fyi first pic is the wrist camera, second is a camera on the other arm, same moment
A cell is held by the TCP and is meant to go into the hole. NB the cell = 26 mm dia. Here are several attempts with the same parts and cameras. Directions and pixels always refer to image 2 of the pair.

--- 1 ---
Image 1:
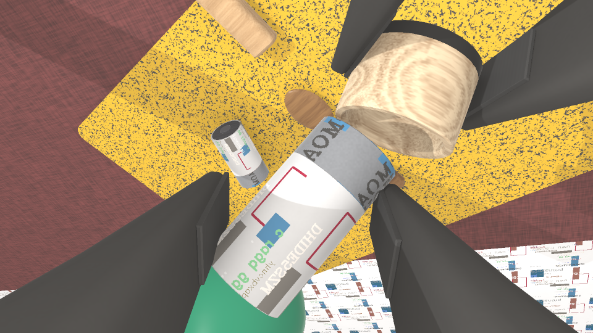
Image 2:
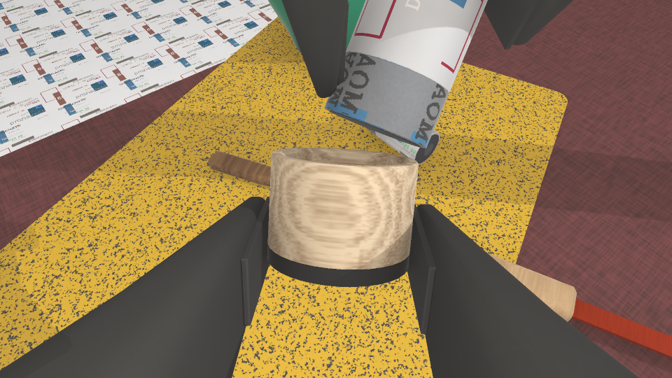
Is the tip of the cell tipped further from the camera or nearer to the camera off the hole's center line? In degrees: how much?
nearer, 4°

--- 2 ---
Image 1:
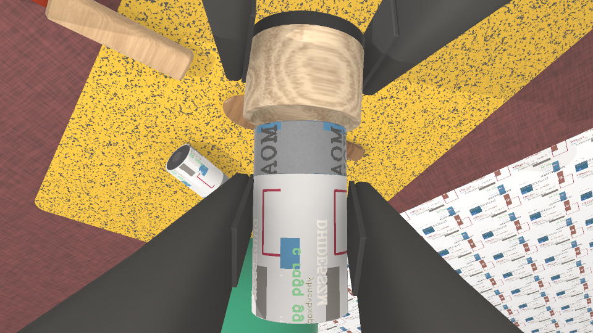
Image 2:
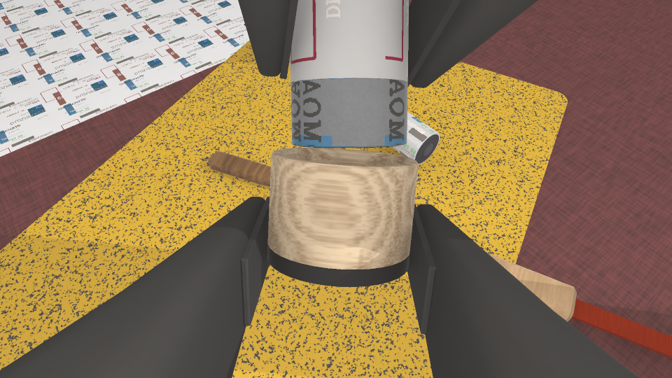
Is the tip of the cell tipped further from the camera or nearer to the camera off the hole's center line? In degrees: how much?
nearer, 2°

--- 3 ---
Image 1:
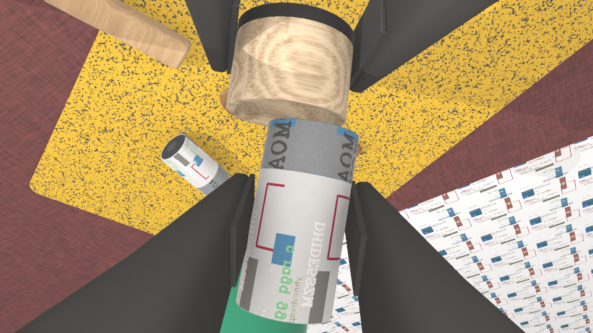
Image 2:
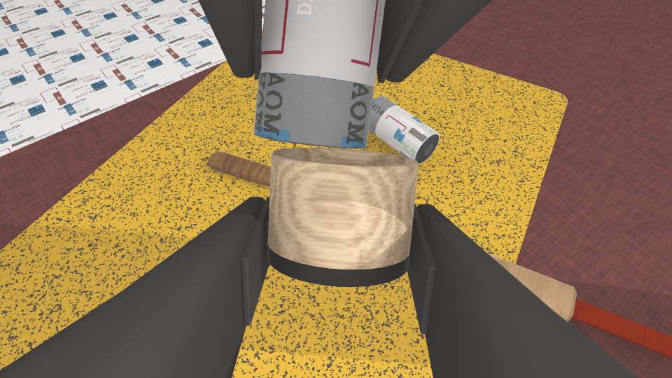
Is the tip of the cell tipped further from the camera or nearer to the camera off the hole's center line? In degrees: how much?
nearer, 2°
